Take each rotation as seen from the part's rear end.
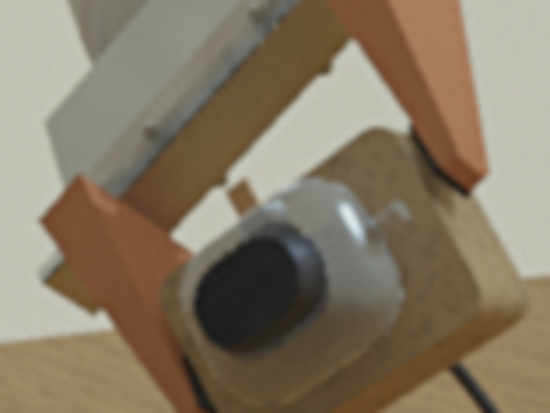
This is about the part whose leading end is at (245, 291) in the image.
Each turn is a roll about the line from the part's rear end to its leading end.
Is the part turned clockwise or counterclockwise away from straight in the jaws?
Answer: Counterclockwise
